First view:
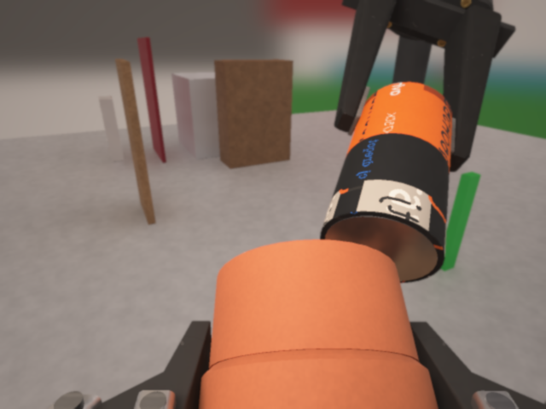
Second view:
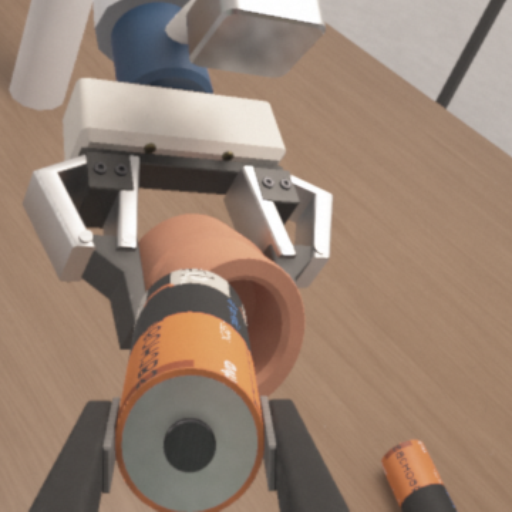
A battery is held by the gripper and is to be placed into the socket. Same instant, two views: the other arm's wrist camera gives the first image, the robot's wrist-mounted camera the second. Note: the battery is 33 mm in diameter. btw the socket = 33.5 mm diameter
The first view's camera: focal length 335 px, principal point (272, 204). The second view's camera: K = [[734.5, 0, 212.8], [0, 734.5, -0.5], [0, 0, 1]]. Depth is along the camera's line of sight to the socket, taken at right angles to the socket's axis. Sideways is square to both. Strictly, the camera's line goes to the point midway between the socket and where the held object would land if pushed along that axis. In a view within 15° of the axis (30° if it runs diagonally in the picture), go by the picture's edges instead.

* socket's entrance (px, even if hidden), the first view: (305, 281)
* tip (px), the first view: (377, 251)
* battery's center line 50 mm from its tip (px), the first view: (400, 139)
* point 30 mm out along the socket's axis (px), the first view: (299, 194)
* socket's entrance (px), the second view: (238, 334)
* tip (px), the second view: (190, 323)
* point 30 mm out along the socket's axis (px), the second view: (283, 378)
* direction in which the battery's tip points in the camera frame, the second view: [-0.03, 0.01, 1.00]
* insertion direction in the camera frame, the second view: [-0.39, 0.01, 0.92]
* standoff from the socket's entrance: 5.9 mm
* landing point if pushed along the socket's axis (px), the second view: (183, 315)
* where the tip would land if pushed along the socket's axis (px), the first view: (381, 271)

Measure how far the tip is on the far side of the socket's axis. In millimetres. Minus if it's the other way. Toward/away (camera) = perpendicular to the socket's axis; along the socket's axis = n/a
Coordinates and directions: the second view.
-19.2

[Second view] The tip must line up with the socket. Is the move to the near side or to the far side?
far side

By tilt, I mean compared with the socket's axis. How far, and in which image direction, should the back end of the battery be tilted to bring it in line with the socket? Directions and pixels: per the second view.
16° to the right

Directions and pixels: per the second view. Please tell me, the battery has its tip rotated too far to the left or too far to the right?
Too far to the right.

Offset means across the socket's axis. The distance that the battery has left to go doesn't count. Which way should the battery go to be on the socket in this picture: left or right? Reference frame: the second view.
right

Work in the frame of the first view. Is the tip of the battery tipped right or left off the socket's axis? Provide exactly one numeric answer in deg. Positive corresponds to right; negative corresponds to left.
-20

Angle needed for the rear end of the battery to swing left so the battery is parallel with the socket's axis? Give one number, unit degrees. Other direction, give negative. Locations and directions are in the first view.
20
